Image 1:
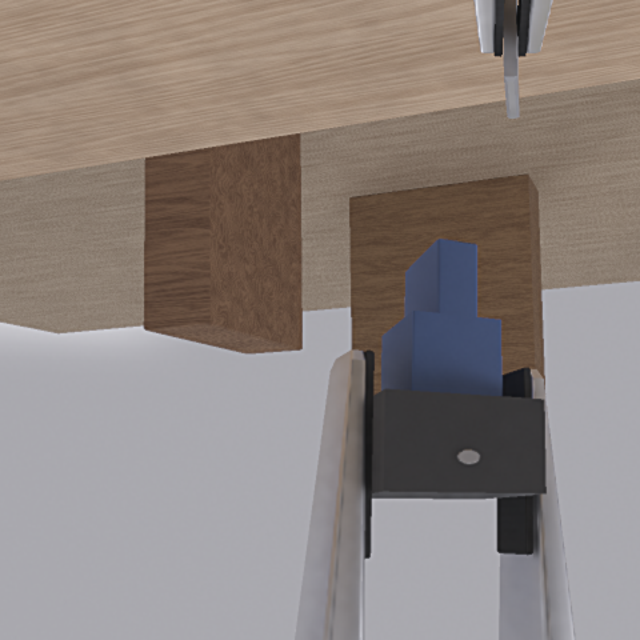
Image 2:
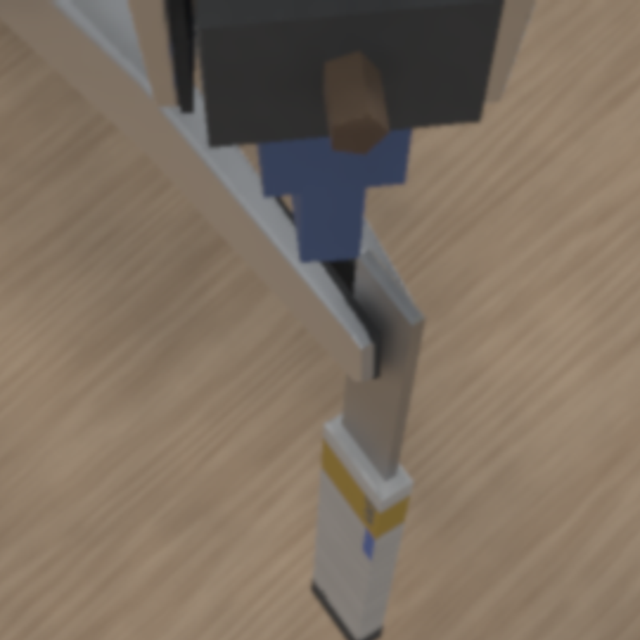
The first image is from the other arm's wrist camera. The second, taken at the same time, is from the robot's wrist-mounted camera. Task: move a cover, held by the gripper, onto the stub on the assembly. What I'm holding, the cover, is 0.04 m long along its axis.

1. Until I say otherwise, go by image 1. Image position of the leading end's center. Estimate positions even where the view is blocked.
(439, 258)
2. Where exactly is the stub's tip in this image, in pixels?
(512, 100)
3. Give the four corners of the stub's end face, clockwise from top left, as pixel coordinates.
(507, 81), (514, 81), (516, 118), (510, 118)
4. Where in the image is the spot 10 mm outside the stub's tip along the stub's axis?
(513, 154)
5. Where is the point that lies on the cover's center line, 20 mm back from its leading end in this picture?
(439, 373)
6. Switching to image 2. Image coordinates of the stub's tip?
(391, 284)
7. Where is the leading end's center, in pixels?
(321, 195)
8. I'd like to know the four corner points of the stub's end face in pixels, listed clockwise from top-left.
(363, 254), (370, 250), (420, 314), (413, 318)
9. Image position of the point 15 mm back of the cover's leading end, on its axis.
(325, 101)
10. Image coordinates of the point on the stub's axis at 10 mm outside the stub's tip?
(398, 238)
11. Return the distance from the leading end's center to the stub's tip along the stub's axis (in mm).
27.9
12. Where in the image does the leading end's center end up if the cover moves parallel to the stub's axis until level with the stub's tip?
(314, 332)
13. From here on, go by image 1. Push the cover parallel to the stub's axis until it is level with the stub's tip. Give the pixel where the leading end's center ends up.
(439, 105)
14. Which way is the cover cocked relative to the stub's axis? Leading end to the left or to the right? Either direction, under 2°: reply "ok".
ok
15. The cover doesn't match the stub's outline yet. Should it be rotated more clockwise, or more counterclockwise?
It should be rotated more counterclockwise.
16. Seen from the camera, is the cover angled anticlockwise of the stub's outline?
No
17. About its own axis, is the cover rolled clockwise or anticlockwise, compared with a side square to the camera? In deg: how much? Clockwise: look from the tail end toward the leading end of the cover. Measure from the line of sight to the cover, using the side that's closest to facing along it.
20° clockwise
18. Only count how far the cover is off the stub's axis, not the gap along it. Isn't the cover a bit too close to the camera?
No
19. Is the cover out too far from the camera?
Yes
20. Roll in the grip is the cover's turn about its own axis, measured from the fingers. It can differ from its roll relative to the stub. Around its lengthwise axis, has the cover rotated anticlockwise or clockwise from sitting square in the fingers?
anticlockwise
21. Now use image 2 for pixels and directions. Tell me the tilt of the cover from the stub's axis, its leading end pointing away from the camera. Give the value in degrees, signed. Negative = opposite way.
0
